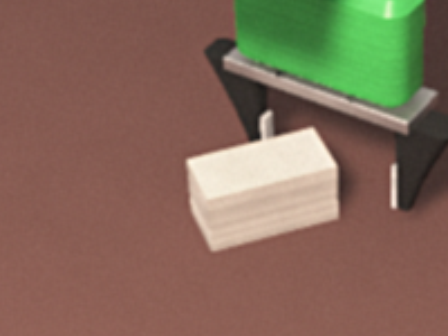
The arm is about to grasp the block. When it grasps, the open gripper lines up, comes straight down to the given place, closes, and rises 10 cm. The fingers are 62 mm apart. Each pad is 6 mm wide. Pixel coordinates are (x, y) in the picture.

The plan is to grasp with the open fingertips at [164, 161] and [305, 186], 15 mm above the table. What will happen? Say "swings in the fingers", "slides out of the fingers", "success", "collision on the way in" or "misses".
collision on the way in
